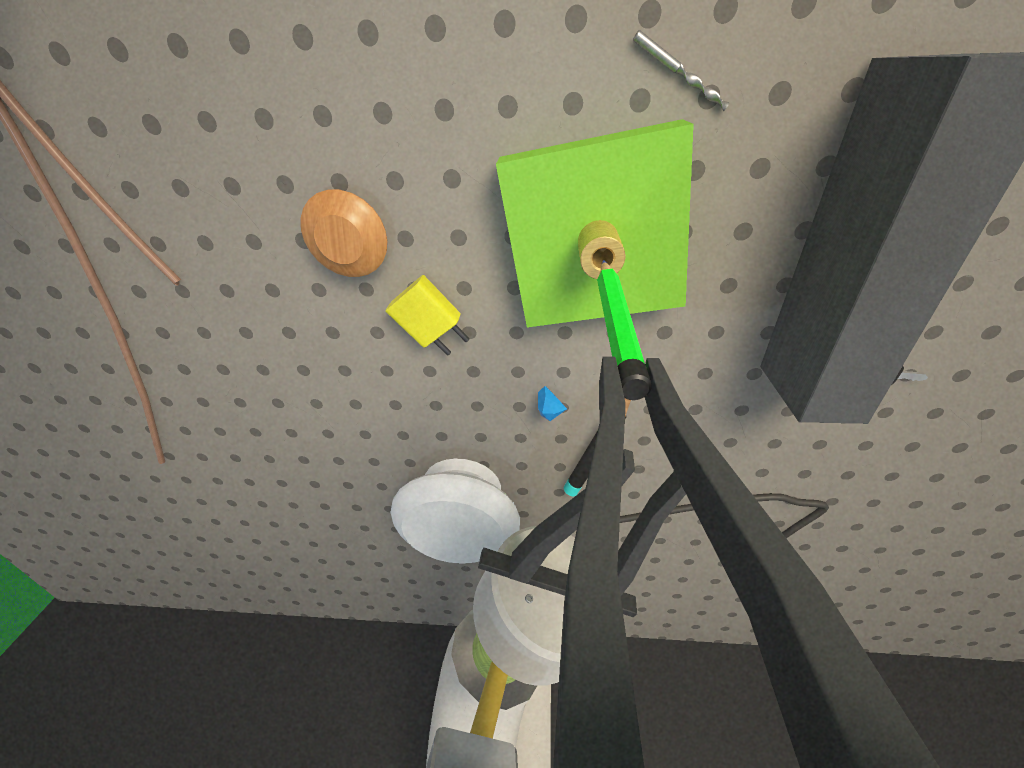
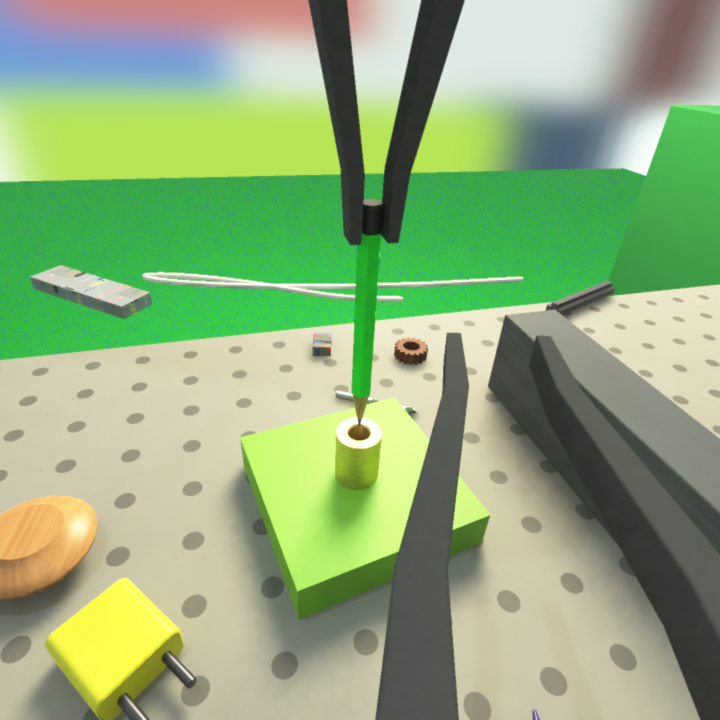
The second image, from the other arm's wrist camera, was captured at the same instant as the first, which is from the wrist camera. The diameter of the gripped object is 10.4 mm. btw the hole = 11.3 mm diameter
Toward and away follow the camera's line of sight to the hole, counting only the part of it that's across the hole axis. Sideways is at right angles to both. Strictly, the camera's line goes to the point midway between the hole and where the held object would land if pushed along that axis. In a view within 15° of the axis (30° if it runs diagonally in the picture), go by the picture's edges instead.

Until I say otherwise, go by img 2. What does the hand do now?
It's lined up and straight, so push it straight in.
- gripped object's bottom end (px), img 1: (603, 261)
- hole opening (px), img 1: (602, 259)
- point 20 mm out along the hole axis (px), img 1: (606, 273)
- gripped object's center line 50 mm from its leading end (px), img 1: (614, 303)
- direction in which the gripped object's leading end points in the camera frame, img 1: [0.09, -0.59, 0.80]
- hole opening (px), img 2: (359, 432)
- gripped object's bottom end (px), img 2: (359, 425)
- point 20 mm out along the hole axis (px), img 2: (360, 401)
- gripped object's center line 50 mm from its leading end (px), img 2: (363, 341)
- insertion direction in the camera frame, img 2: [-0.05, 0.83, 0.56]
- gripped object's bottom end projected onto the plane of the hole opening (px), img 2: (358, 431)
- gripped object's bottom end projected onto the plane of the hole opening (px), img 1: (602, 258)
